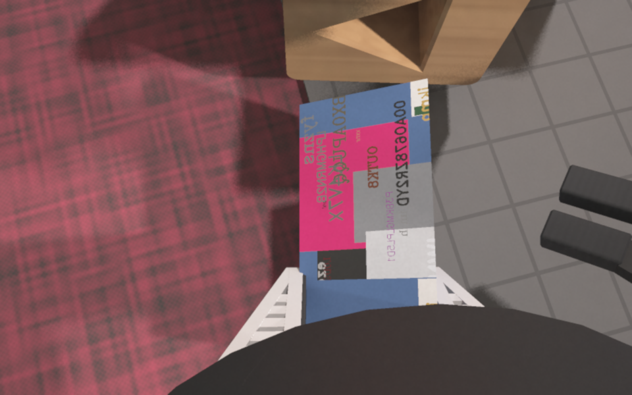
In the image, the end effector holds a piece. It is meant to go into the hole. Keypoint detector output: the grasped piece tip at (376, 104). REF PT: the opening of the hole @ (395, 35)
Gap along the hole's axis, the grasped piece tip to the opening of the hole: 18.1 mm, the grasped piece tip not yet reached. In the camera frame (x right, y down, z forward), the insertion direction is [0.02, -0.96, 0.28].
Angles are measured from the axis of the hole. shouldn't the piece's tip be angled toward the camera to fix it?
no
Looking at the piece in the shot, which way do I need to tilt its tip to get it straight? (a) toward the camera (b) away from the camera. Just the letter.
b
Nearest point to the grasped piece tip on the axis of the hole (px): (396, 96)
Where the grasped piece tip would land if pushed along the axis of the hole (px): (375, 44)
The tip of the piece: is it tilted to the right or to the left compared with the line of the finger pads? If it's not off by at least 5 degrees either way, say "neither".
neither
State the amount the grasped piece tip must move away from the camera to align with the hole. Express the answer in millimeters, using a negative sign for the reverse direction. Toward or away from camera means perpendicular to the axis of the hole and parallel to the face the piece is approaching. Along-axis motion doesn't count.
-4.2
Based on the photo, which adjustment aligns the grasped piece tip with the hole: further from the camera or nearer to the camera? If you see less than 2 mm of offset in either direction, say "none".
Nearer
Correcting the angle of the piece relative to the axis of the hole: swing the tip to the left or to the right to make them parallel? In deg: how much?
1 degree right
